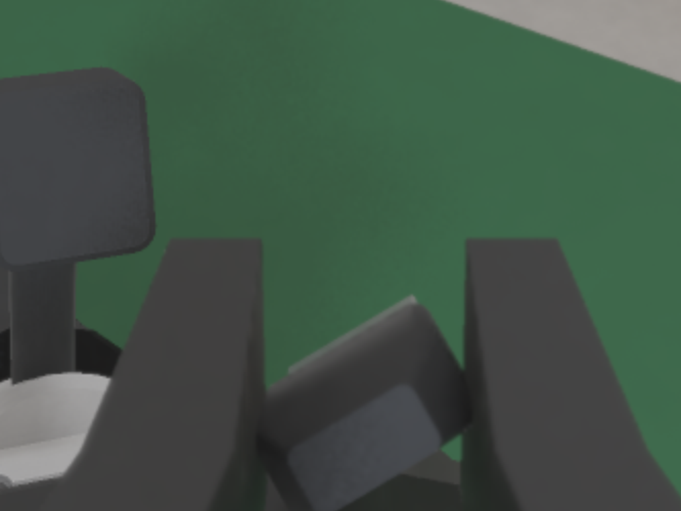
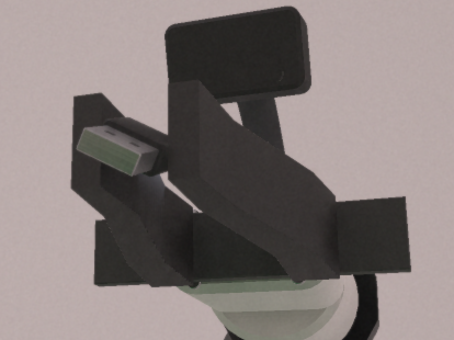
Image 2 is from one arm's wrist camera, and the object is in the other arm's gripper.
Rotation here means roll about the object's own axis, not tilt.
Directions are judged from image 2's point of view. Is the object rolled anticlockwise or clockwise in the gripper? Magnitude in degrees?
Clockwise, 30°
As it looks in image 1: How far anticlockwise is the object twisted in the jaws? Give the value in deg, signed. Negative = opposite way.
30
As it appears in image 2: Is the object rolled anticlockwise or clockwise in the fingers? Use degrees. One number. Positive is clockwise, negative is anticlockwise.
30
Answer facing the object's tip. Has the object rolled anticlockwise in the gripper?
No
